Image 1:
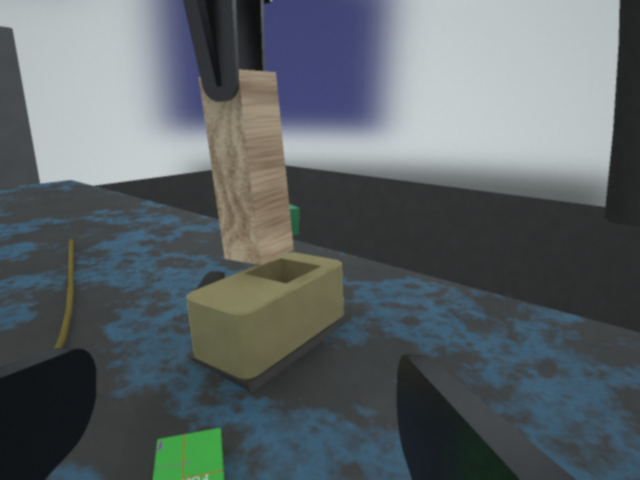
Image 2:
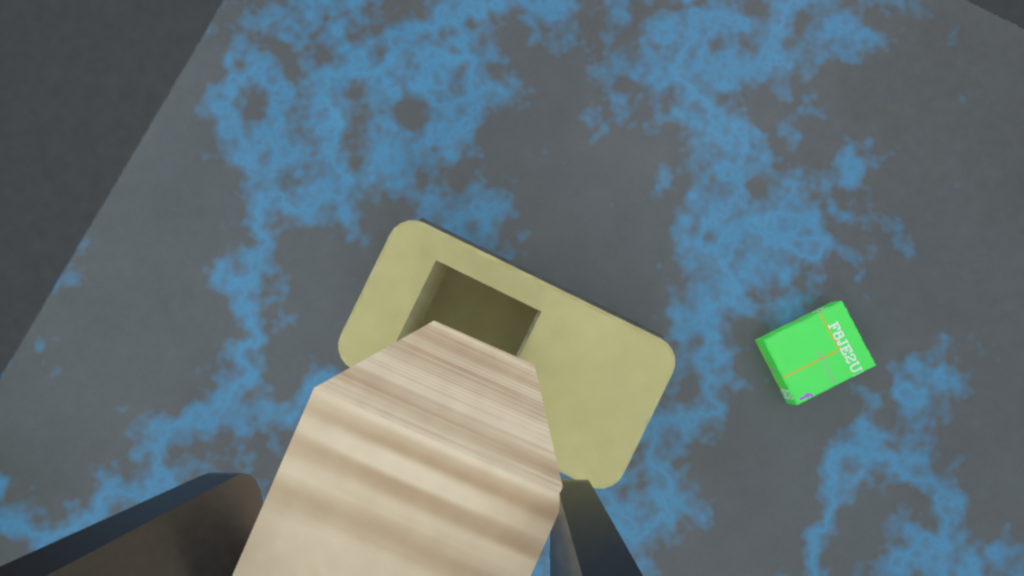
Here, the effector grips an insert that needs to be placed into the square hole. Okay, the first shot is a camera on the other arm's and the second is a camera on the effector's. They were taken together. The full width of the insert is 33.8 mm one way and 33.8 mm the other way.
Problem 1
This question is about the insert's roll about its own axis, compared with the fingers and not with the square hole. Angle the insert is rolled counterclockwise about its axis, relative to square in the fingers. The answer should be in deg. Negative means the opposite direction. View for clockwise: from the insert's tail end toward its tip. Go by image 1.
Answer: -23
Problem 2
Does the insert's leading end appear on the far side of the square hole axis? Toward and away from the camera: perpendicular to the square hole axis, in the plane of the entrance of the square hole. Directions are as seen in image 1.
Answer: Yes
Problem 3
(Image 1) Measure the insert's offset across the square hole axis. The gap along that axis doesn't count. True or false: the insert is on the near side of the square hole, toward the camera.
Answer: False
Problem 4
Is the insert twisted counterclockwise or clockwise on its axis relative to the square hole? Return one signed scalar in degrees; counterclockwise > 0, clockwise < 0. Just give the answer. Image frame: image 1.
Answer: 2
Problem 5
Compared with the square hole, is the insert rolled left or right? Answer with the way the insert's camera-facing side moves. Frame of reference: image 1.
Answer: Right
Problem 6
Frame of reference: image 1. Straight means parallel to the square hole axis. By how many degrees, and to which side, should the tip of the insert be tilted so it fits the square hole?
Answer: 2° to the left
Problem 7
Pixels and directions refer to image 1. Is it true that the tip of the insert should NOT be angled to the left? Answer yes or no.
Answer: no
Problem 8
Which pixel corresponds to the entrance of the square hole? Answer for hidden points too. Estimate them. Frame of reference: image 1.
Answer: (283, 269)
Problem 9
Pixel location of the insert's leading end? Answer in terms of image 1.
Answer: (259, 254)
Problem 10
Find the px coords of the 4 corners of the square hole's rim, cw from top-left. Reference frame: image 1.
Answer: (243, 273), (280, 258), (321, 266), (286, 283)
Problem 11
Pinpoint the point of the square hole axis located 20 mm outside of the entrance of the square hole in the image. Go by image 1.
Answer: (281, 242)
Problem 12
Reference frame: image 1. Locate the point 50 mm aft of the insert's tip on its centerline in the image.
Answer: (250, 182)
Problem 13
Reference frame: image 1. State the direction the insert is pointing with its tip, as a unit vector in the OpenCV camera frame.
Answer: [0.08, 0.96, 0.25]
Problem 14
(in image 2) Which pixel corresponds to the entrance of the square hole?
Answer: (462, 338)
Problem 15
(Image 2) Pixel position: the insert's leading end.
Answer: (462, 392)
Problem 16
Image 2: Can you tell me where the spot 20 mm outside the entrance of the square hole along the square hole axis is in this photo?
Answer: (456, 343)
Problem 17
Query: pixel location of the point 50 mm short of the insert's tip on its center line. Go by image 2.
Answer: (444, 432)
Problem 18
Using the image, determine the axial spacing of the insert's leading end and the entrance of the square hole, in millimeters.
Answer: 11 mm
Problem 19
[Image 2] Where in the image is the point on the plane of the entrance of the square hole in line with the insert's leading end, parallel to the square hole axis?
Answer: (465, 387)
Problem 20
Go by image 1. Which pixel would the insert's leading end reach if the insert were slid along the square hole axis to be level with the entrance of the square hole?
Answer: (261, 269)
